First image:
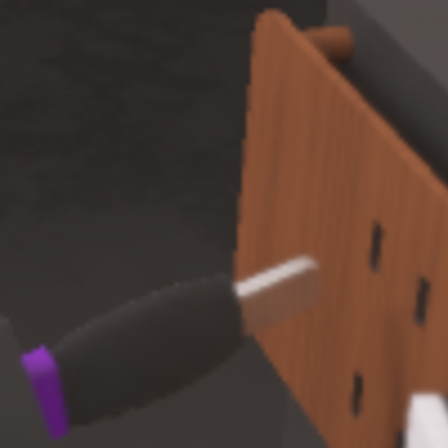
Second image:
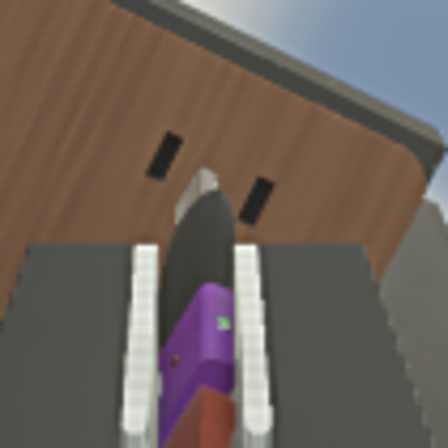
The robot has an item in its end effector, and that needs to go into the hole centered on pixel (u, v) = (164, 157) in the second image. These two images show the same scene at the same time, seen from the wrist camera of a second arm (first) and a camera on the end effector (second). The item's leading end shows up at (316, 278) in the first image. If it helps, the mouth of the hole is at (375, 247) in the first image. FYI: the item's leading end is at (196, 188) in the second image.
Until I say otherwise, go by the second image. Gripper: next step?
Swing the item's rear end 3.7° left and 13.6° up in the image, pivoting on its tip. Shift the item 5 mm left and 2 mm up in the image. Then push it straight in.
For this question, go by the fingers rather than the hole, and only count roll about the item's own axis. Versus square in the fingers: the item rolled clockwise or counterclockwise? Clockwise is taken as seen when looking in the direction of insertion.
clockwise
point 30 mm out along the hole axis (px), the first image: (140, 281)
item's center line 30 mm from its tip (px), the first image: (91, 375)
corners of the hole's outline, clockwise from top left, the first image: (374, 218), (383, 229), (377, 275), (368, 265)
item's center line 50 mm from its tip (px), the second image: (196, 417)
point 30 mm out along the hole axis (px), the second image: (140, 204)
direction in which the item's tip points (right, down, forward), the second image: [0.00, -0.43, 0.90]
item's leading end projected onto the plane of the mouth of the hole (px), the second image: (201, 173)
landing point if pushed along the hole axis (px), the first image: (393, 267)
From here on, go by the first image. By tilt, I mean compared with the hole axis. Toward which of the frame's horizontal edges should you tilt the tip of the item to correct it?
Toward the bottom edge
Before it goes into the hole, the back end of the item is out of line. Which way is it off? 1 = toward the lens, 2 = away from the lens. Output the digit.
1
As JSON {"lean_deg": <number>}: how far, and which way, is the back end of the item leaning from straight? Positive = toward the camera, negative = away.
{"lean_deg": 1.9}
